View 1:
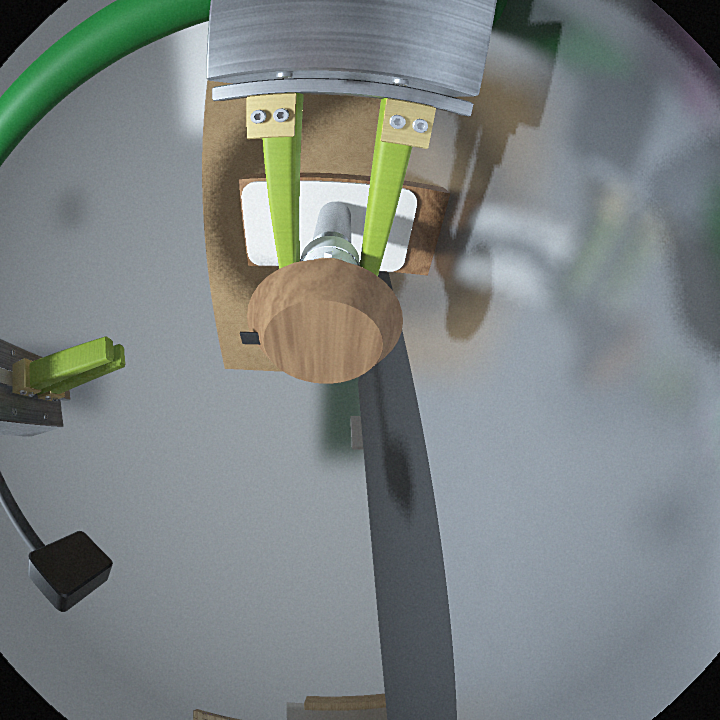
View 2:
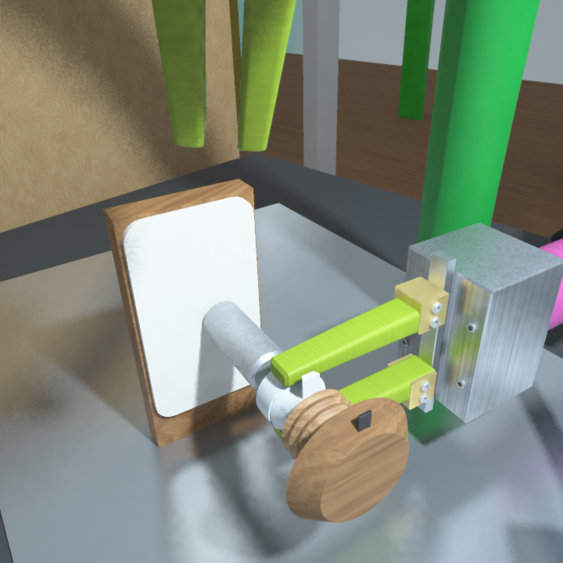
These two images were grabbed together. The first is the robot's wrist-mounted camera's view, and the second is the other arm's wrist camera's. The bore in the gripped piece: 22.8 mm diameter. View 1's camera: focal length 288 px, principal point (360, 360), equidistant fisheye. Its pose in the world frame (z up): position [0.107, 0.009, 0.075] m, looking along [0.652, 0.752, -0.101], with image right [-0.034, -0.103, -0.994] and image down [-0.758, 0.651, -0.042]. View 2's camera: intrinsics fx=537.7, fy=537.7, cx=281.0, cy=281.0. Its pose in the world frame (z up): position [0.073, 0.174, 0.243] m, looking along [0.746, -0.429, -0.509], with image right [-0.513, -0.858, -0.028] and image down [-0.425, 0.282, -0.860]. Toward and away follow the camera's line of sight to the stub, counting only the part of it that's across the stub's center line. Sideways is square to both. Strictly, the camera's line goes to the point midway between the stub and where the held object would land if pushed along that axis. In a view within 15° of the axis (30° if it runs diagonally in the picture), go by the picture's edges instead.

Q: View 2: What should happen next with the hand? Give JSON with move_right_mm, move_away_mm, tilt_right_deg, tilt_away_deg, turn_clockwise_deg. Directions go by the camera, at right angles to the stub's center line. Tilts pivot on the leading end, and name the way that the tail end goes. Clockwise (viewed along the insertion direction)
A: {"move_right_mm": 0.0, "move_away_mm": 0.0, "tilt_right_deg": 0, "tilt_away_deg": 0, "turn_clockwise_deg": 0}
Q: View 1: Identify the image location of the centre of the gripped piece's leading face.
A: (329, 262)
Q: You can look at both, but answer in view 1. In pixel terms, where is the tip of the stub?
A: (331, 251)
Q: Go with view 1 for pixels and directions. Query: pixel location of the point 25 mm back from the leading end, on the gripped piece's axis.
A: (327, 290)
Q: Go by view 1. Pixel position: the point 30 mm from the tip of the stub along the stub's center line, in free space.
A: (328, 282)
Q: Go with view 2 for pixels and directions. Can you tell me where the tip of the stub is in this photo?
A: (271, 373)
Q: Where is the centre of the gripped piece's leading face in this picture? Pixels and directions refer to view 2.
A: (284, 387)
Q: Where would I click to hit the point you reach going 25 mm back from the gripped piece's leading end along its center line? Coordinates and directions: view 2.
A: (315, 422)
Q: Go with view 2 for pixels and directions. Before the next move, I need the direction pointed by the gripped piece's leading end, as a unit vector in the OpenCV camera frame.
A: [-0.51, -0.43, 0.74]
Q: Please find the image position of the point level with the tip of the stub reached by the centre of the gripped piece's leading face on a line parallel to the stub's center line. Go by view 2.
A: (271, 373)
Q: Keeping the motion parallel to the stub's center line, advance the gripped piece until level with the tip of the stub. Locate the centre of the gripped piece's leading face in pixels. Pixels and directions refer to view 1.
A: (331, 251)
